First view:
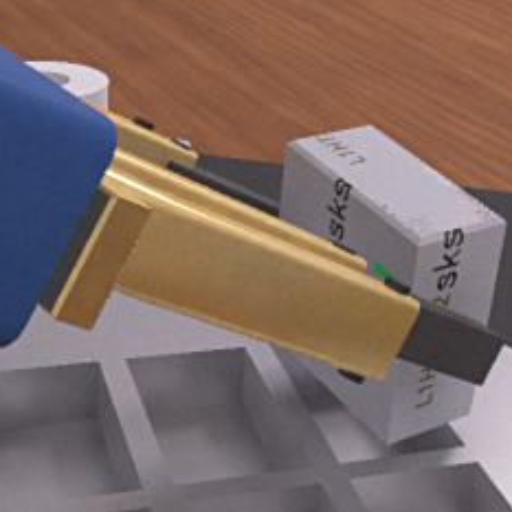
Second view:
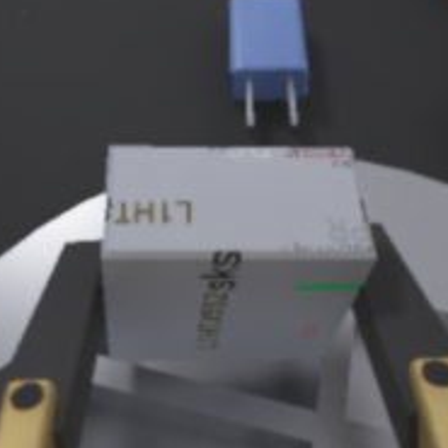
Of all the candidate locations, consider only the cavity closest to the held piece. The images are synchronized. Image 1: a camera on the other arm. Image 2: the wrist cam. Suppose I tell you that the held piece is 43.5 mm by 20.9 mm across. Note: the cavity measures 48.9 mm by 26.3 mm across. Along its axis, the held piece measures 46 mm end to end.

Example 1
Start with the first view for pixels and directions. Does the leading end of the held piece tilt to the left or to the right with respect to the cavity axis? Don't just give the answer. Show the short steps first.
Leading end at (364, 374)
30 mm back along its center line: (382, 250)
If it were straight, that would be at (376, 241)
The difference has a component of 7.3 px to the right
At about 5.02 px/mm, that's 7.3 / 5.02 = 1.5 mm
Its rear end leans asin(1.5 / 30) = 3° that way, so its leading end points to the left
So: left

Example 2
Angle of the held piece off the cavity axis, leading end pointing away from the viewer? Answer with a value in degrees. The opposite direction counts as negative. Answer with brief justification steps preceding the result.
Leading end at (364, 374)
30 mm back along its center line: (382, 250)
If it were straight, that would be at (376, 241)
The difference has a component of 7.1 px toward the viewer
At about 1.99 px/mm, that's 7.1 / 1.99 = 3.6 mm
Its rear end leans asin(3.6 / 30) = 7° that way, so its leading end points away from the viewer
So: 7

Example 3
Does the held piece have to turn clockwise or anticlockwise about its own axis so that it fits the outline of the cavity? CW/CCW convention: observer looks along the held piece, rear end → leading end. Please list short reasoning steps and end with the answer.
Across its leading end, its midline runs from (327, 386) to (401, 362)
Matched to the cavity, that would run from (321, 378) to (407, 369)
So it's rolled about 17° anticlockwise
So: clockwise
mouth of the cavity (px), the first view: (362, 392)
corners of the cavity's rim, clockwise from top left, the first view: (269, 344), (380, 333), (466, 446), (339, 463)
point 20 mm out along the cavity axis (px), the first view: (369, 306)
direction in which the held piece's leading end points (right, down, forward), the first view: [-0.13, 0.89, 0.44]
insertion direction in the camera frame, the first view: [-0.08, 0.94, 0.33]
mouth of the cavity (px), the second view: (213, 319)
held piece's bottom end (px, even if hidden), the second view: (214, 310)
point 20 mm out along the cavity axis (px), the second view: (208, 275)
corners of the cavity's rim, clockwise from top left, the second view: (128, 243), (332, 287), (317, 411), (88, 352)
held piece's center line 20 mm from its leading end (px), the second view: (222, 268)
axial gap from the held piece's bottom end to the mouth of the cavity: 4.6 mm
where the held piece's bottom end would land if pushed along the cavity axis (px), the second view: (215, 319)
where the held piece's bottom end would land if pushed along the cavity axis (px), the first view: (363, 393)

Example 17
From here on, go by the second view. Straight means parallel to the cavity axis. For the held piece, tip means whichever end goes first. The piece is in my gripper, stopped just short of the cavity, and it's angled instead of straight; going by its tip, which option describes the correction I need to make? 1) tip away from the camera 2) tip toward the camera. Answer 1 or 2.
2
